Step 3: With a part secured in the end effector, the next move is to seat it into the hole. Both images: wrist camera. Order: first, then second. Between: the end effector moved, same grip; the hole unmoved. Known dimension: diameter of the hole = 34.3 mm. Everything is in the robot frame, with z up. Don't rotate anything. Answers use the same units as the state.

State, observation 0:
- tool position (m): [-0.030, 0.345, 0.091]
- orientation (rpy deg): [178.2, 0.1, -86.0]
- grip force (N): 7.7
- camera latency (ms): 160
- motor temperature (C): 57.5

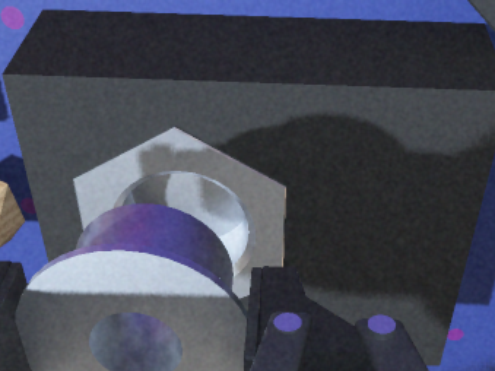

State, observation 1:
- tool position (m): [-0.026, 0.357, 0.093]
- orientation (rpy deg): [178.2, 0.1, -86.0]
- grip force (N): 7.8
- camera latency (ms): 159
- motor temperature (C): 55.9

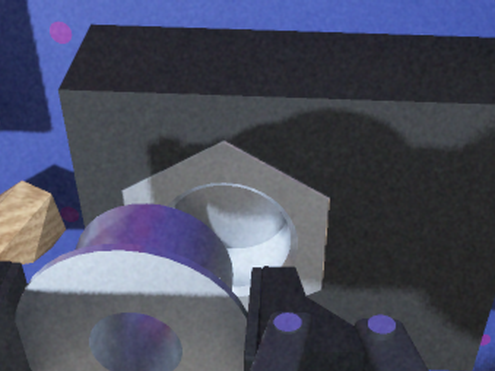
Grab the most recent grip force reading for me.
7.8 N

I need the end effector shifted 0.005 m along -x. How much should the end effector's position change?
[-0.005, 0.000, 0.000]
